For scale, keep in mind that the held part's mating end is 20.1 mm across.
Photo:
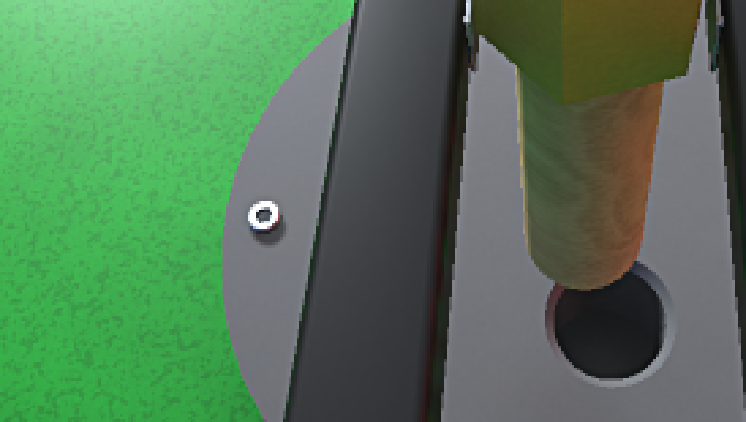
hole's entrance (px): (610, 318)
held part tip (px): (583, 231)
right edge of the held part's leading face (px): (641, 241)
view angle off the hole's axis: 20.8 degrees
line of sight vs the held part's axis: 23.0 degrees
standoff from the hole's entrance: 26.4 mm
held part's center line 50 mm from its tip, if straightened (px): (604, 75)
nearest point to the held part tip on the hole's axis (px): (622, 260)
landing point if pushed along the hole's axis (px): (575, 291)

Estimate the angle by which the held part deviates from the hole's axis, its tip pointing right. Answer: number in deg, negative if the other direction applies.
2.1

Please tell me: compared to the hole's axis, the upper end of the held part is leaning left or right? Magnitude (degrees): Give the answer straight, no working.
left, 2.1 degrees

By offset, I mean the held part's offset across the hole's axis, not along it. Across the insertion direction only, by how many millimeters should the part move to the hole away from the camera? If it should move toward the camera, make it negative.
-3.9 mm

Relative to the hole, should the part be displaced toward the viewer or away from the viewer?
Toward the viewer

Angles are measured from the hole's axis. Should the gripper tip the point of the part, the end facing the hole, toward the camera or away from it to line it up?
Toward the camera
